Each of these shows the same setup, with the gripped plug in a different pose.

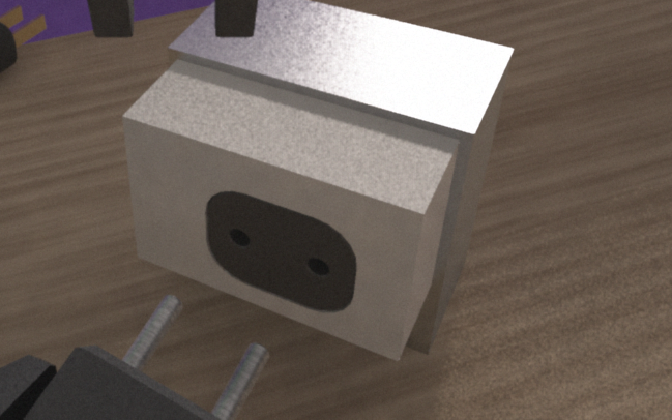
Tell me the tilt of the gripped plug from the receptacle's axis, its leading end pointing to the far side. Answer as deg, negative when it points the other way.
-6.7

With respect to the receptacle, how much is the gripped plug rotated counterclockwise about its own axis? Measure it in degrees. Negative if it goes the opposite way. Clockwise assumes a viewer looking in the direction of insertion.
-12.1

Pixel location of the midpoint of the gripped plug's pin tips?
[216, 324]

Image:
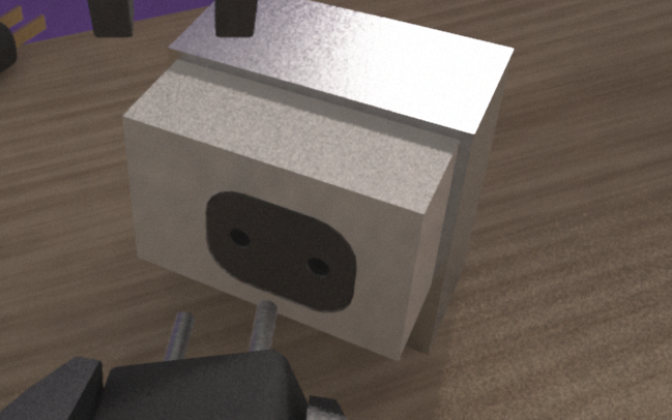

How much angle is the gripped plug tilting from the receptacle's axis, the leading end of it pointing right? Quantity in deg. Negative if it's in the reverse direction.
-14.4

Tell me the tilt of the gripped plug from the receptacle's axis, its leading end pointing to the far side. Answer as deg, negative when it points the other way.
+10.2

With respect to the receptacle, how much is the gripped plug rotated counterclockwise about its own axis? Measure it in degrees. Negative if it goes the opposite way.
+21.7

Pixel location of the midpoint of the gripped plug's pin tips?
[226, 311]

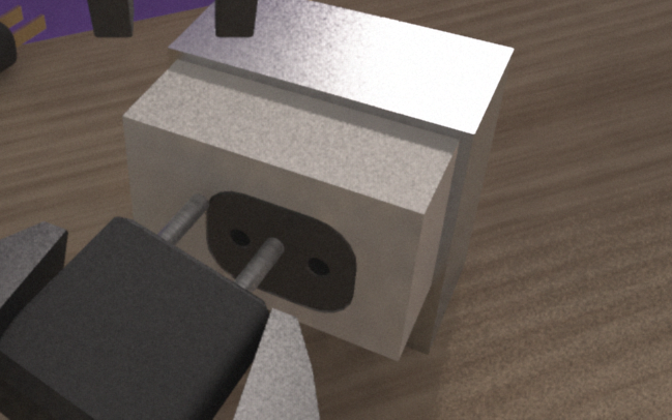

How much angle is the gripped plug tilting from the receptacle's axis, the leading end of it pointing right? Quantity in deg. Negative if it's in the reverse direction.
+3.8

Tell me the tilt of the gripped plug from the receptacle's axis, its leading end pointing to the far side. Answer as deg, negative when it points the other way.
-1.7

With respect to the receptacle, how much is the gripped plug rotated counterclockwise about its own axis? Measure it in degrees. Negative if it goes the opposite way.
-11.0

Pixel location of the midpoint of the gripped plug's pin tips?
[238, 221]

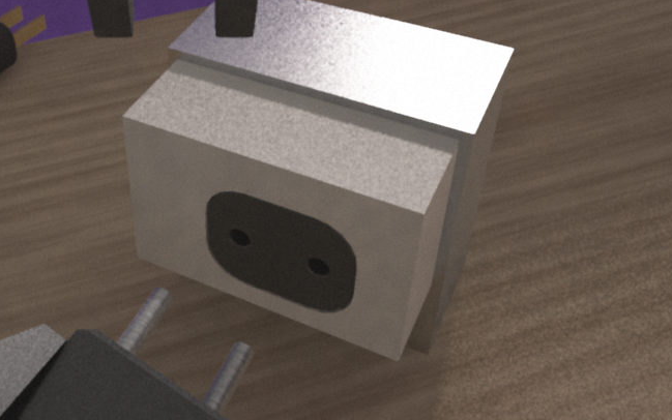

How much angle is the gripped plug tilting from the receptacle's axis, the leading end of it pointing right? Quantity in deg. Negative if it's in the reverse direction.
-1.7

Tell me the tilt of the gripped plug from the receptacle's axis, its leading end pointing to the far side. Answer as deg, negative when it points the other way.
+0.6

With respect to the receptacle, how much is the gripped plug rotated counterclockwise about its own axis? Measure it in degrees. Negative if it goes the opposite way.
-22.4

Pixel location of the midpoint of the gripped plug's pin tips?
[204, 320]

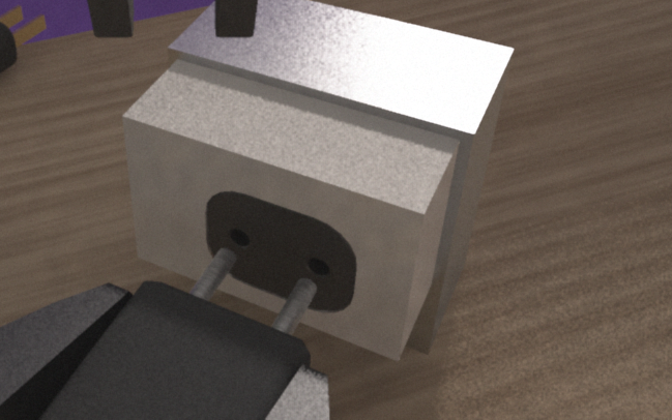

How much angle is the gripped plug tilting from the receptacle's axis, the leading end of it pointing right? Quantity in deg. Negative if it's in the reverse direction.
0.0

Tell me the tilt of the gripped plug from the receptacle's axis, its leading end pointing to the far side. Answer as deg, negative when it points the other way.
0.0

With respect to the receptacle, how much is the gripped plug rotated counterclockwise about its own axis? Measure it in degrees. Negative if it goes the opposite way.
0.0

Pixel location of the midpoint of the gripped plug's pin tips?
[267, 268]
